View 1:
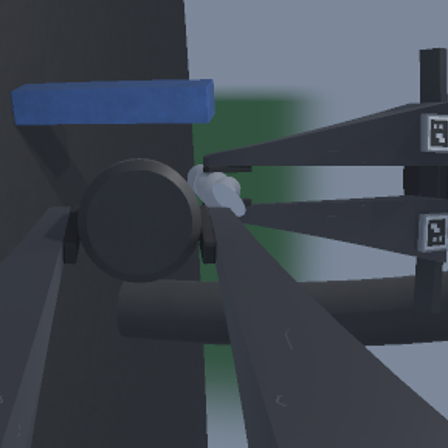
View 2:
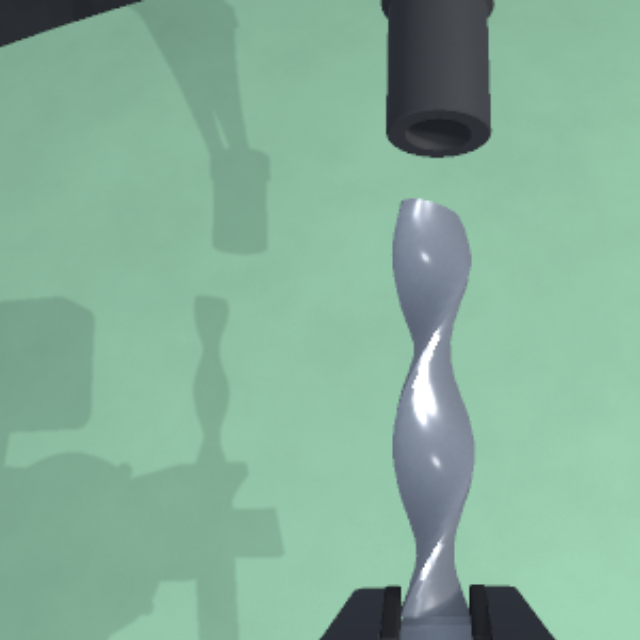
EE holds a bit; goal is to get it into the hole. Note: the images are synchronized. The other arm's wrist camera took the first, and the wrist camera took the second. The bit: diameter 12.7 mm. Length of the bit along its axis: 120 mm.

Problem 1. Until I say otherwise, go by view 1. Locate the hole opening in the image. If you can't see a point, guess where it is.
[139, 202]
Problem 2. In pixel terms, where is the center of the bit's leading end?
[228, 199]
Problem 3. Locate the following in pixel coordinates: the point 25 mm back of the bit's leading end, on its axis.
[220, 193]
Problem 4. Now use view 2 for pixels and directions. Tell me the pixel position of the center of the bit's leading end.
[431, 211]
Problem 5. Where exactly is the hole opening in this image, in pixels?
[438, 134]
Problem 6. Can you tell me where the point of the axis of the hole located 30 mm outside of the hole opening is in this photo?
[440, 273]
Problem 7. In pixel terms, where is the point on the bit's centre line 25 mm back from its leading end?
[432, 355]
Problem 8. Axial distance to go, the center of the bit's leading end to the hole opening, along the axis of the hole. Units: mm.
29 mm
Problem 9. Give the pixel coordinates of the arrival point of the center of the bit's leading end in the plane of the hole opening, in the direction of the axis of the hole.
[430, 65]
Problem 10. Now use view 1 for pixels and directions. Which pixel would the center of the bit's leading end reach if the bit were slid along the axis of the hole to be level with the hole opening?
[243, 208]
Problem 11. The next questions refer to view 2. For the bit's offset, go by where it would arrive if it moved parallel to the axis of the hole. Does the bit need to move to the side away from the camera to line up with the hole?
Yes
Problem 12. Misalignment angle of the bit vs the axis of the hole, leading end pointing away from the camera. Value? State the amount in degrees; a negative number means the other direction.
+1.0
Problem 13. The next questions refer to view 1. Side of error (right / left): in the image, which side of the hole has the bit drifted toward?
Right
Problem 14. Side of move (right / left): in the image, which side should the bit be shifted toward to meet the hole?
Left
